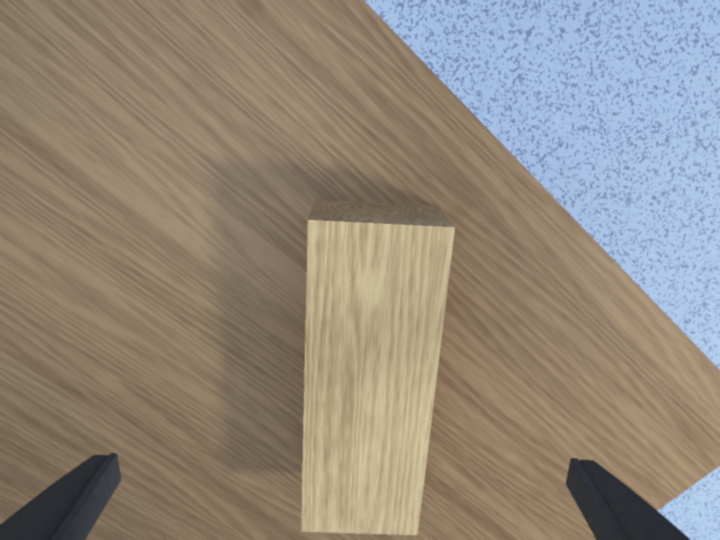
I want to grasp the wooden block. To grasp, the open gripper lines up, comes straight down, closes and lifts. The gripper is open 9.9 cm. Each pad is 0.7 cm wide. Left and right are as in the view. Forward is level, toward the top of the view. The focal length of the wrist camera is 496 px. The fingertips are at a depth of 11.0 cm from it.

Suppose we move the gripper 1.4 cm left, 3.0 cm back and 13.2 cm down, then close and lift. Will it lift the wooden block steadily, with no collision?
No.
